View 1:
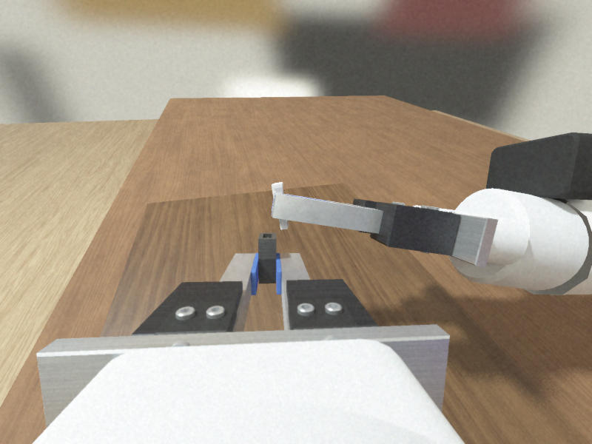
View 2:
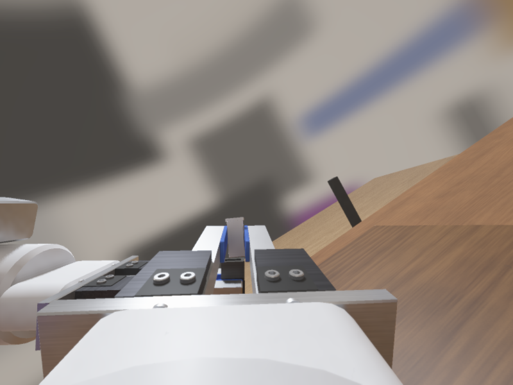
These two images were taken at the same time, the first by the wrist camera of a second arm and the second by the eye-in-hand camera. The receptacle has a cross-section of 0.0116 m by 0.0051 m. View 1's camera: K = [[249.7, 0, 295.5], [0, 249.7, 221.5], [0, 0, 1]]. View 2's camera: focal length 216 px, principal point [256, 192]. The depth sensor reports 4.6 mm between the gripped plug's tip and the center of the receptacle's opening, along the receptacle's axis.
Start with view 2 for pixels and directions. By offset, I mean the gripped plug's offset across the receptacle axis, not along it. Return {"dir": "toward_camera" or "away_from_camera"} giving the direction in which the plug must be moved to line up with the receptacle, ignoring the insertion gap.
{"dir": "away_from_camera"}
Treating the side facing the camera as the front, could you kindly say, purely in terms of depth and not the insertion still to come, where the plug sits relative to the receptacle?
In front of it
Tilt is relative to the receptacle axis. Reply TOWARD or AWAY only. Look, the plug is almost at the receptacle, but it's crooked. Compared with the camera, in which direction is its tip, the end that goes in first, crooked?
TOWARD
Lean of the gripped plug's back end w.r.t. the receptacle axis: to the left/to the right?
left
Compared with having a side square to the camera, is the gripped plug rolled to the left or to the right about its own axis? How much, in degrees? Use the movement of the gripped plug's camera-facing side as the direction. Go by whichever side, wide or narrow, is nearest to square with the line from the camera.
Can't tell exactly from this view: probably between 17° left and 12° right. I'd look again from closer, or from another side.
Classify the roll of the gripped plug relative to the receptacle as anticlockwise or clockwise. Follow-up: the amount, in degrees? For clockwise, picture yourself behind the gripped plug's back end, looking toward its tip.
clockwise, 5°
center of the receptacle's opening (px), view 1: [267, 235]
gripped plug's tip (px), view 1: [284, 227]
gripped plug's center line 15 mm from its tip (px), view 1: [280, 202]
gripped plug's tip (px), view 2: [237, 256]
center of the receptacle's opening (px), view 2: [232, 259]
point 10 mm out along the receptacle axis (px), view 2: [232, 245]
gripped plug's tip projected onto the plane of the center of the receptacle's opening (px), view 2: [237, 263]
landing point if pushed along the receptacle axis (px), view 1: [284, 234]
